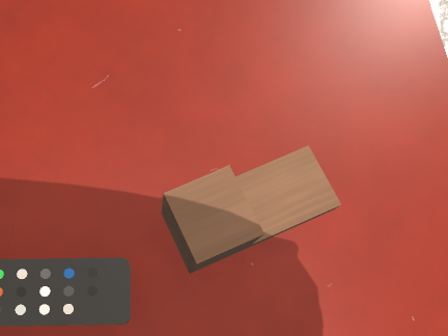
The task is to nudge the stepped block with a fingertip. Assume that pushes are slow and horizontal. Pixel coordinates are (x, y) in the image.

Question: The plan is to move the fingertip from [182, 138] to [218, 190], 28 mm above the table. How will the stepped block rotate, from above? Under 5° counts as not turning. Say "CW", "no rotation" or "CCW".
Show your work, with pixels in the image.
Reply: In the image, it goes mostly down.
The center of mass is at [230, 214]. Projected to the push's height, it's at [233, 210].
The push's line passes through the center of mass.
Pushing down, through the center of mass, slides it with almost no turn.
Answer: no rotation
